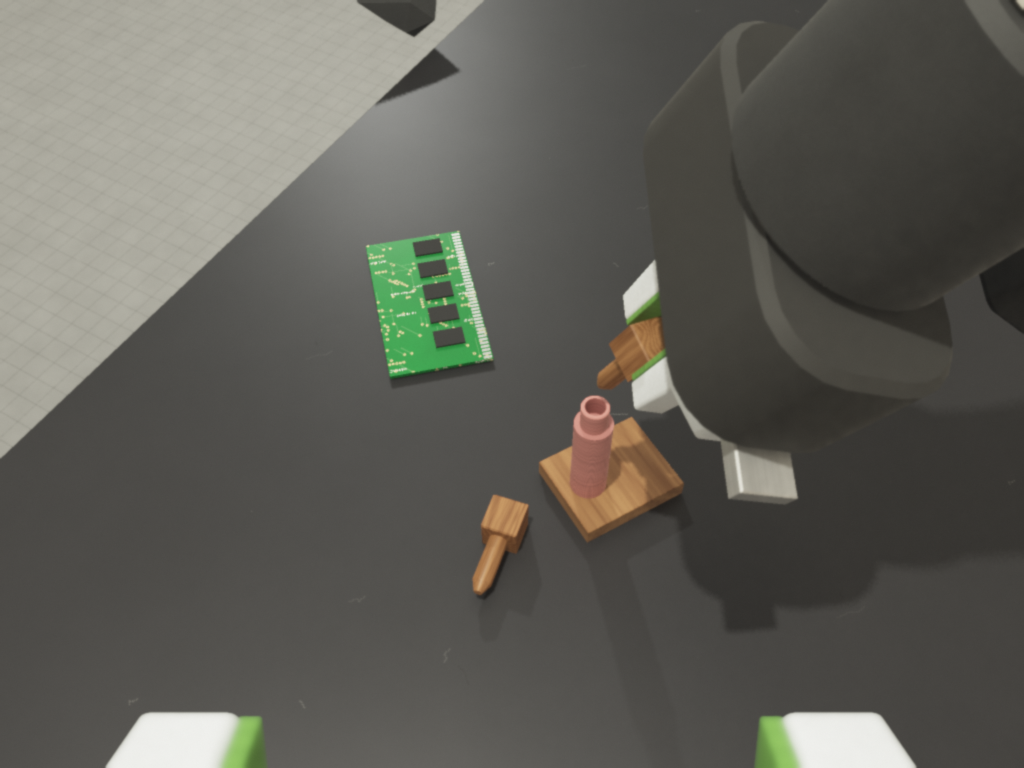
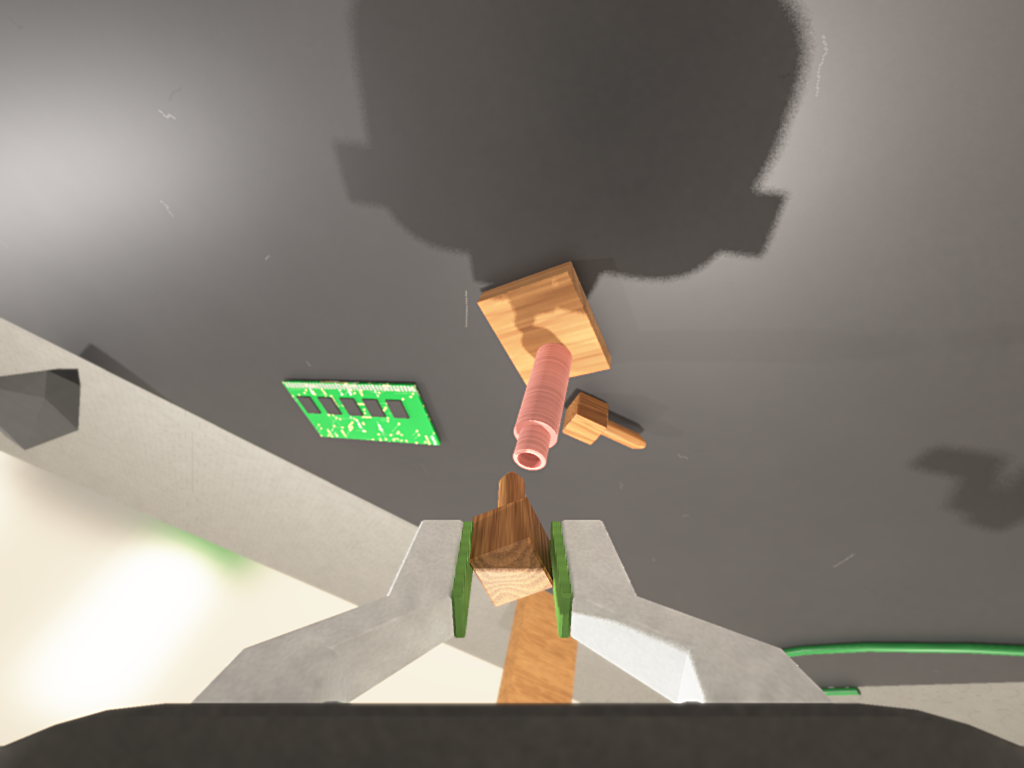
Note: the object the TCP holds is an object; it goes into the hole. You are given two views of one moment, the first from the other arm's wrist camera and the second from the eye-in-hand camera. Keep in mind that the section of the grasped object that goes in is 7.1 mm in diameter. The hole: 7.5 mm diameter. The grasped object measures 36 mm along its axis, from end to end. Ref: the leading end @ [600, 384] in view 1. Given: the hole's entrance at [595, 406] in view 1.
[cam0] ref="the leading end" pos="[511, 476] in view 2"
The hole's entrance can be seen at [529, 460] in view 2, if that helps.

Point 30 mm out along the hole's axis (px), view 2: [505, 556]
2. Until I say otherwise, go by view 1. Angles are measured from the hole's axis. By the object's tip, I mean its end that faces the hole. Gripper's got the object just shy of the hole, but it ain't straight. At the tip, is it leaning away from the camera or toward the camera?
Away
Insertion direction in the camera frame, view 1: [0.01, 0.60, 0.80]
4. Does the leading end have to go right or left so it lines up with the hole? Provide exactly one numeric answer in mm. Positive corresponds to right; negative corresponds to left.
-1.1
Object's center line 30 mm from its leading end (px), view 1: [646, 347]
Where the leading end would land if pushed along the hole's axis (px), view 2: [517, 454]
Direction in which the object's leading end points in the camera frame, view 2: [0.00, -0.34, 0.94]
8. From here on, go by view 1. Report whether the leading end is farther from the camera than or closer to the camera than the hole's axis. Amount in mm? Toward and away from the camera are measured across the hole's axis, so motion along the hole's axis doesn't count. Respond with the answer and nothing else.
Farther, 3.8 mm
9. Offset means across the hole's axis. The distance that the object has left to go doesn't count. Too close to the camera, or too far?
Too far.
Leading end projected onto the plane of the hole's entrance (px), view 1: [599, 398]
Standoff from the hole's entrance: 7.7 mm
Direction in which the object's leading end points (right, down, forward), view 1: [-0.40, 0.38, 0.83]
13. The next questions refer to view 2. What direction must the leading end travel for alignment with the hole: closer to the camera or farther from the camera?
Farther
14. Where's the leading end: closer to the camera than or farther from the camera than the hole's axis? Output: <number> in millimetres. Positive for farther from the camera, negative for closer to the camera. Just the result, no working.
-1.2
